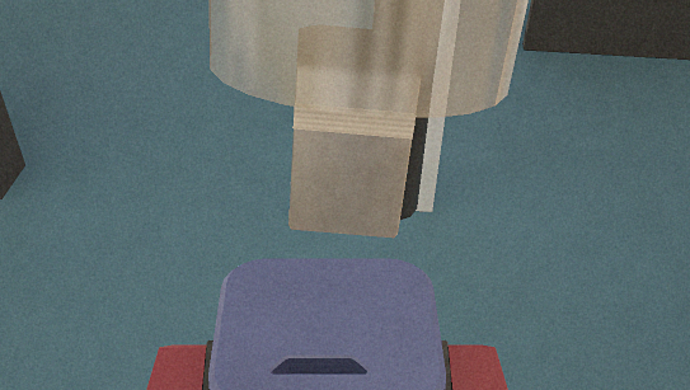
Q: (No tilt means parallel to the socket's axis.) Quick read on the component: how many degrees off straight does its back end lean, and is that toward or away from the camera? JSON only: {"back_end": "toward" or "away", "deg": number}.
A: {"back_end": "away", "deg": 10.2}

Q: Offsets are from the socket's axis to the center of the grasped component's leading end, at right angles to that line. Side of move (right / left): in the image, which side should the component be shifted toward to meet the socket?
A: Left

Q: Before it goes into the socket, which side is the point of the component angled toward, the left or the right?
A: It's angled toward the left.

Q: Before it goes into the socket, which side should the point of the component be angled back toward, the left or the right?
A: It should be angled back toward the right.

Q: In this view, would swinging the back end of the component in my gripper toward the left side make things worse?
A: No

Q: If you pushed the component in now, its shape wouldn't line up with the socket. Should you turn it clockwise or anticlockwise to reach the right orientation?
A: Turn it anticlockwise.
